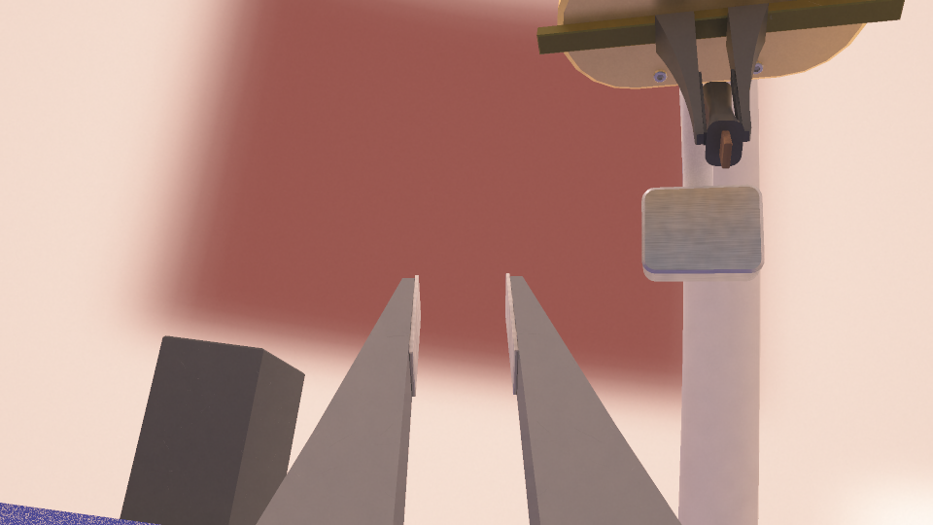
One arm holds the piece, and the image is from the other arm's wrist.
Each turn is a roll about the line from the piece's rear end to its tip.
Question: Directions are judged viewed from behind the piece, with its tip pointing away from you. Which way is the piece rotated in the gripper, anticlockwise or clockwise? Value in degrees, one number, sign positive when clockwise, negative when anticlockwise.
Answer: -4

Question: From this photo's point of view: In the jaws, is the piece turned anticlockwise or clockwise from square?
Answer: Clockwise
